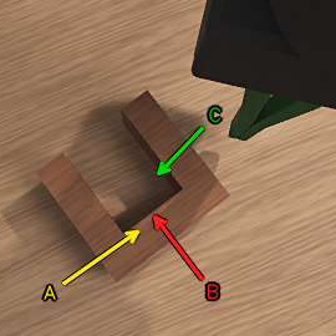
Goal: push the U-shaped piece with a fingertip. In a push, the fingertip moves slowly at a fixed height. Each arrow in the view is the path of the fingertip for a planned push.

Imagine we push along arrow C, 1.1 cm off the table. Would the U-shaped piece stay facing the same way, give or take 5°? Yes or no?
Yes
